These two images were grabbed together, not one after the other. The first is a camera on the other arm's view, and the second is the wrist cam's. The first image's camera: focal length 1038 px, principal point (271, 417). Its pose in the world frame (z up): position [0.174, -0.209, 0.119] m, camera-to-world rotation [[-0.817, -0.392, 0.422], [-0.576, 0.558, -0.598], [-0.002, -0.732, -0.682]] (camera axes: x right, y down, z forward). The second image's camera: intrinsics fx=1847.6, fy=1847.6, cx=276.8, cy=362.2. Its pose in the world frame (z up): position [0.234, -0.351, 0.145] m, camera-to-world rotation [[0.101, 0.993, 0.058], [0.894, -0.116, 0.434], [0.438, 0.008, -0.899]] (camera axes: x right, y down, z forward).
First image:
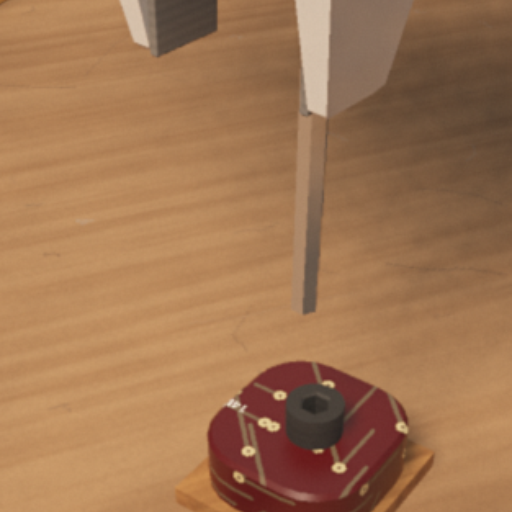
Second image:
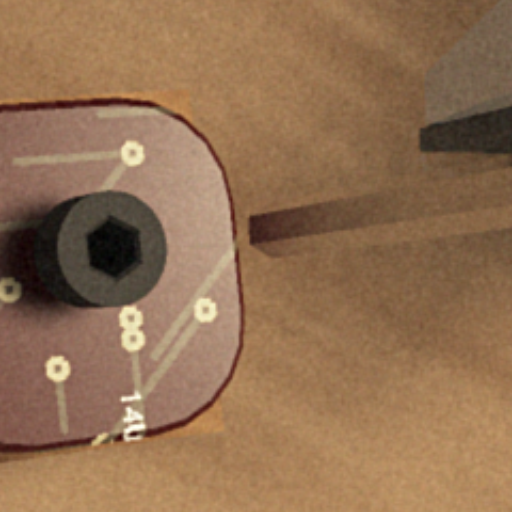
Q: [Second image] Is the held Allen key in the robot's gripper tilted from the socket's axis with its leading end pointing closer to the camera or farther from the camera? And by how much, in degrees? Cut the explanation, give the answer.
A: Farther, 1°
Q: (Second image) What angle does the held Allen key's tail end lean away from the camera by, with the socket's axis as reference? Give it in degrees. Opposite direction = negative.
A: -1
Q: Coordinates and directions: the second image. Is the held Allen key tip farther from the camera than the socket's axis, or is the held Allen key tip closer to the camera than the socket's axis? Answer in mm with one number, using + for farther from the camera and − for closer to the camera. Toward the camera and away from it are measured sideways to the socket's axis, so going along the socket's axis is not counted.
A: 3.5
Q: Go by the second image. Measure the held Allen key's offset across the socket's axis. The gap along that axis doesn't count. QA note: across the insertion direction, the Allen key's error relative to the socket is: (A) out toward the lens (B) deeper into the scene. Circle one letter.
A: B
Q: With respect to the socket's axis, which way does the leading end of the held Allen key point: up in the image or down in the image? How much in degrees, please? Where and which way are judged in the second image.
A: Down, 1°
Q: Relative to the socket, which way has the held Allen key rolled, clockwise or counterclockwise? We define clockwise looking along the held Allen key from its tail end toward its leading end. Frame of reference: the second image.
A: Clockwise
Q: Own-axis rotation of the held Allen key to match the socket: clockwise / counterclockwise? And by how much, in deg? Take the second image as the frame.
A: Counterclockwise, 5°
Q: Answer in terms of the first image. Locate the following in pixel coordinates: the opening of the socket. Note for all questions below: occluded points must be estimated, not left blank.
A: (315, 402)
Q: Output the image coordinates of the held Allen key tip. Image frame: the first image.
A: (304, 308)
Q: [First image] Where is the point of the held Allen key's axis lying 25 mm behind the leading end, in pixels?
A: (313, 128)
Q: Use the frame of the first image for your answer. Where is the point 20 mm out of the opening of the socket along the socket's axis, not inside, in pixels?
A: (319, 289)
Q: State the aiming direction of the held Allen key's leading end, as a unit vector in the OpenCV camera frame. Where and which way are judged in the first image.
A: [-0.02, 0.74, 0.68]
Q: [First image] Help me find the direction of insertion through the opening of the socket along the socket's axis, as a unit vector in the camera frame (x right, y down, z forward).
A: [0.00, 0.73, 0.68]
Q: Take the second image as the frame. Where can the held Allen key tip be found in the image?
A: (269, 230)
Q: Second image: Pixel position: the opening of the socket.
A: (113, 248)
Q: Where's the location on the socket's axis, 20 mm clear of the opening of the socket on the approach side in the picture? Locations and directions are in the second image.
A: (226, 233)
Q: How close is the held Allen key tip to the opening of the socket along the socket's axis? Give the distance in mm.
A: 19.1 mm
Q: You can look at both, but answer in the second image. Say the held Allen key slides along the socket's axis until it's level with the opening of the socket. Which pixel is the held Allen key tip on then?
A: (157, 245)
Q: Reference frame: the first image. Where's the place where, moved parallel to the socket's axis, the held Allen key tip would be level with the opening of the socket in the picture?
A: (301, 416)
